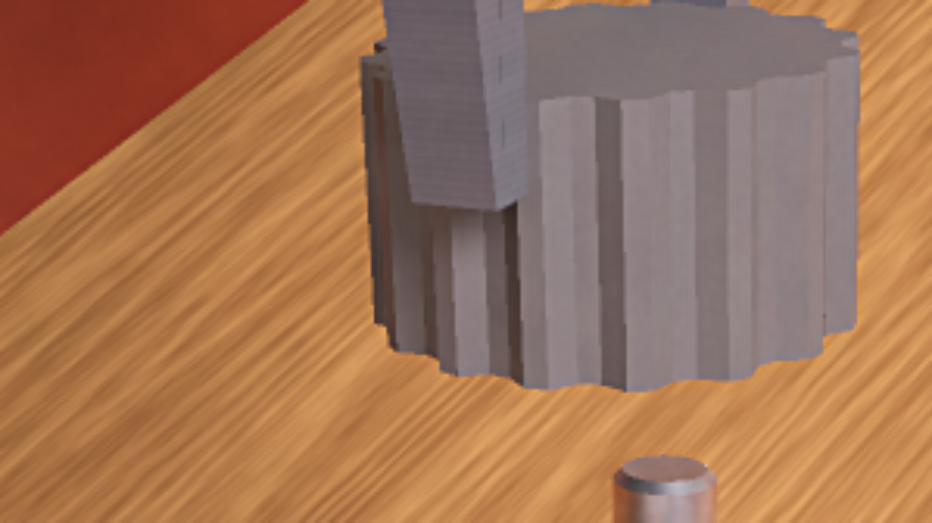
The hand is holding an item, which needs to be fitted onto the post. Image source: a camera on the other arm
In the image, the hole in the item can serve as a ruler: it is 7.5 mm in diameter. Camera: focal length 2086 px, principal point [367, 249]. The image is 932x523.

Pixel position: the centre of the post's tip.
[665, 468]
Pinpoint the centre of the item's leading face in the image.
[613, 308]
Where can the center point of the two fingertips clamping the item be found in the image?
[596, 129]
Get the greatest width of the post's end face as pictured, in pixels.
85 px
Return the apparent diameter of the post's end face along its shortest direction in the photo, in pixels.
27 px
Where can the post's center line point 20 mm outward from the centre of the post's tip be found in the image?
[665, 180]
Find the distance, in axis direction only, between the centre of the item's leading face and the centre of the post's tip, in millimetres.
10.9 mm
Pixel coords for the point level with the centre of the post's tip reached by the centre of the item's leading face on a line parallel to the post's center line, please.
[614, 461]
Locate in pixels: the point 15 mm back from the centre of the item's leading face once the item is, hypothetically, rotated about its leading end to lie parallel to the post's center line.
[612, 89]
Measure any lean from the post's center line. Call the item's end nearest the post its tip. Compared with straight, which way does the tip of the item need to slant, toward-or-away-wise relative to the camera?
Toward the camera
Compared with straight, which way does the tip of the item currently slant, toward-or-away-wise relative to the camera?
Away from the camera
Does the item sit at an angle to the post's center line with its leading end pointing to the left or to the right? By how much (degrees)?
right, 1°
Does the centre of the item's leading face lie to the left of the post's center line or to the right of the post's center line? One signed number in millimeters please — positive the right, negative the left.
-3.5
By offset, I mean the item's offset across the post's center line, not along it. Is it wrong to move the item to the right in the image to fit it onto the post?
No
